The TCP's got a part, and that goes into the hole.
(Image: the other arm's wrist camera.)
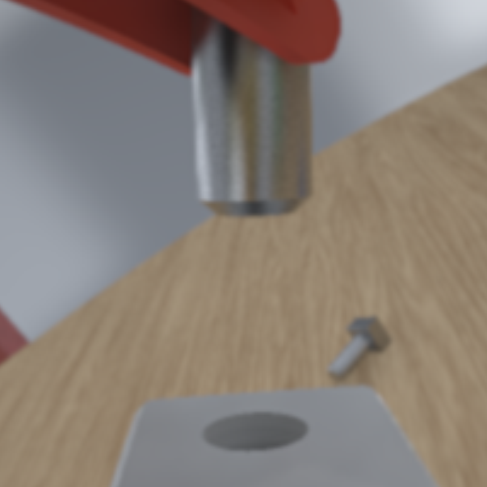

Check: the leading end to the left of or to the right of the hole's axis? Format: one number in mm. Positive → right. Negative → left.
+1.5

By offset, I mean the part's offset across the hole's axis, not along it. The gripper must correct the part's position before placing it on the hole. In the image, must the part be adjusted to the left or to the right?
To the left
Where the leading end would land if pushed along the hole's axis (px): x=267, y=428

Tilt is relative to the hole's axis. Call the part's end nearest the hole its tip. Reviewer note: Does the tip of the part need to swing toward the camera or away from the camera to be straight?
The tip needs to swing 3° toward the camera.

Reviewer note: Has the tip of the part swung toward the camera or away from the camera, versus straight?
The tip has swung 3° away from the camera.
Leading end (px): x=255, y=212
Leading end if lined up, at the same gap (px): x=242, y=213

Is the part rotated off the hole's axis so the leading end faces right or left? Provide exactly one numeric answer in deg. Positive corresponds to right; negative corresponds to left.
-1
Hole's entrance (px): x=255, y=430
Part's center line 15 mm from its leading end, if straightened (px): x=249, y=88
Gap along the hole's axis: 27.6 mm
